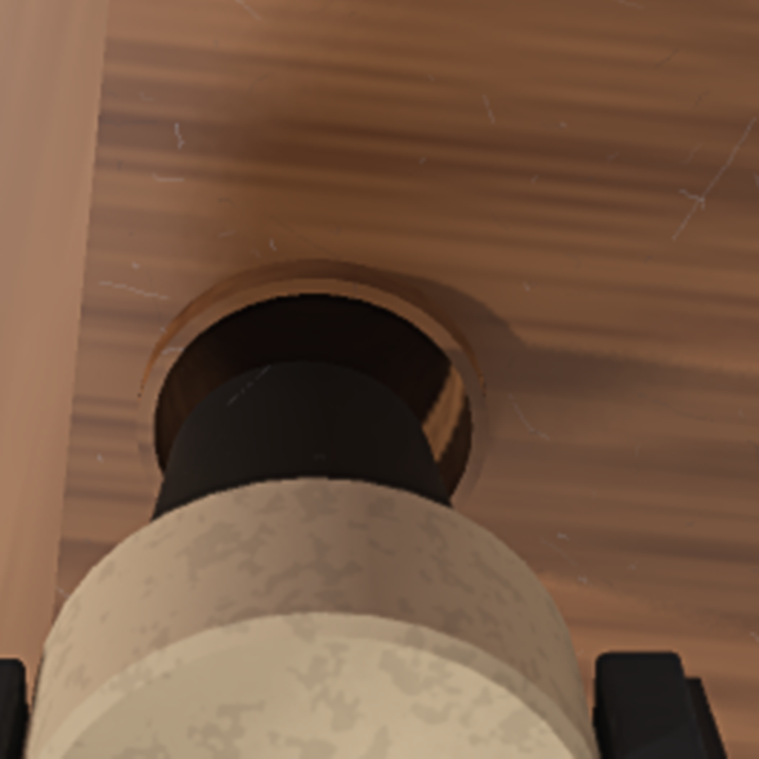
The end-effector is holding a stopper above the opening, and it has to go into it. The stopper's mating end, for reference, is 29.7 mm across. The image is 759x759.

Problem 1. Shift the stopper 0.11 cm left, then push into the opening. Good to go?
No. That move goes the wrong way. Move the stopper 0.11 cm right. Then guide it straight in.

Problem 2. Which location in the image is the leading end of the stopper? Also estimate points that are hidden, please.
(300, 478)

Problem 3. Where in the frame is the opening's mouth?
(312, 433)

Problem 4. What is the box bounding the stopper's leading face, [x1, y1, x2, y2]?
[167, 361, 433, 591]

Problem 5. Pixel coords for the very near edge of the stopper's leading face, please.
(301, 361)

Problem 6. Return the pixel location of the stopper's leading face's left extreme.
(166, 480)

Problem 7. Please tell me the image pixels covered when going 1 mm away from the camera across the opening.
9.0

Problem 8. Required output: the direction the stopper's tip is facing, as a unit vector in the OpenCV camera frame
[-0.04, -0.29, 0.95]

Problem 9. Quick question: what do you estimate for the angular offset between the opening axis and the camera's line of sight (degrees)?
35 degrees

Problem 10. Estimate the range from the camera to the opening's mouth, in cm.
18.1 cm

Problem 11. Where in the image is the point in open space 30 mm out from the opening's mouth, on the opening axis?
(312, 658)

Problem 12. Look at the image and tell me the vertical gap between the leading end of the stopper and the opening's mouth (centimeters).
0.69 cm

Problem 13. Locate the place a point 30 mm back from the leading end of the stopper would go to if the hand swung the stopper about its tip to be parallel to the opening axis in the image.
(297, 724)

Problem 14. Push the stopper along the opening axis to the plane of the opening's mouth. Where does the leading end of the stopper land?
(301, 433)
